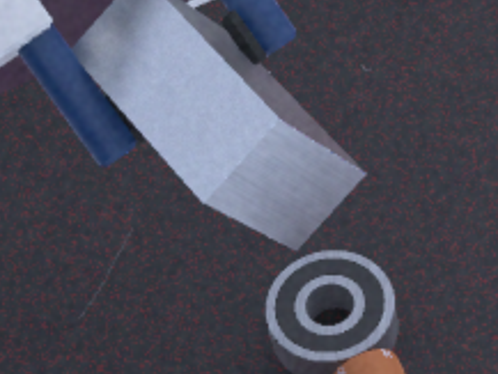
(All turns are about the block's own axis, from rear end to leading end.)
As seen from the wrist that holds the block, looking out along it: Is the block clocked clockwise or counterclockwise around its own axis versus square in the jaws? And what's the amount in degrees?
Clockwise, 22.5°

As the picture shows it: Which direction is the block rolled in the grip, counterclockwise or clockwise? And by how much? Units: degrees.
Counterclockwise, 22.5°
